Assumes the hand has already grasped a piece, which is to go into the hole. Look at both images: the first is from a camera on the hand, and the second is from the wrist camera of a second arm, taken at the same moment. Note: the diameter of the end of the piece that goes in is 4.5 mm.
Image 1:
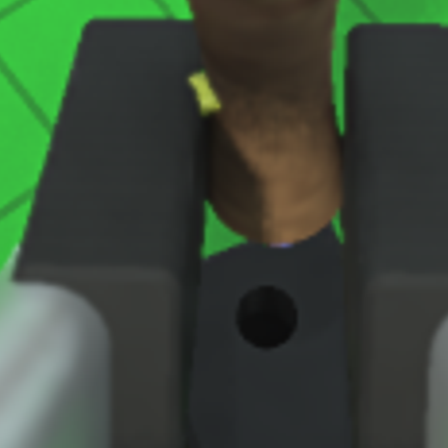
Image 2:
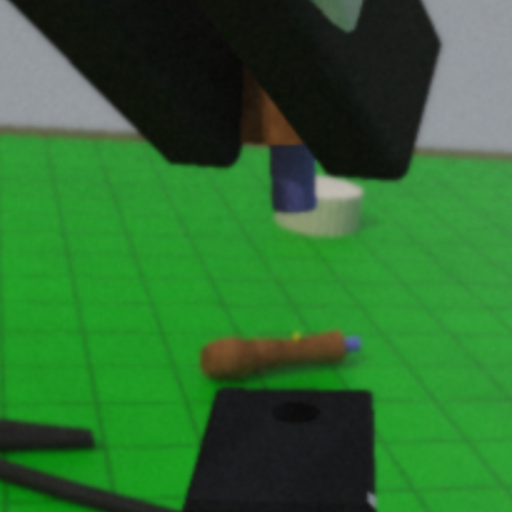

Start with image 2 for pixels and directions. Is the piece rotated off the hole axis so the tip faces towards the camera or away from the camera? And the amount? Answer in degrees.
towards, 6 deg

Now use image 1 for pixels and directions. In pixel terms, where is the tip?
(278, 218)

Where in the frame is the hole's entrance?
(266, 316)

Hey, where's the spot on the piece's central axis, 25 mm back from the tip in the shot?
(267, 43)

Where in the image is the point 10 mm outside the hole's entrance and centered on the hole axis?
(271, 276)

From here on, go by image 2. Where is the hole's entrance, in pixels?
(295, 412)

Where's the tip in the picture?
(294, 209)

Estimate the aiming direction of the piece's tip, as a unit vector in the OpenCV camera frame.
[0.04, 0.97, 0.25]

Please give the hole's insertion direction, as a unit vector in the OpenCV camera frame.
[0.01, 0.94, 0.35]

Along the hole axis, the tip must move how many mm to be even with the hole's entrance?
22.6 mm

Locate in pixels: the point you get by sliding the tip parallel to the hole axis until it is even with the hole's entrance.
(296, 412)

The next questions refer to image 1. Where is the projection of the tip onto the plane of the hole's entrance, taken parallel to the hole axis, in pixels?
(266, 316)

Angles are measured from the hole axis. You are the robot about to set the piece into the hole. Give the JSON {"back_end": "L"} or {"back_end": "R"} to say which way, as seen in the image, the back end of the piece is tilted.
{"back_end": "L"}
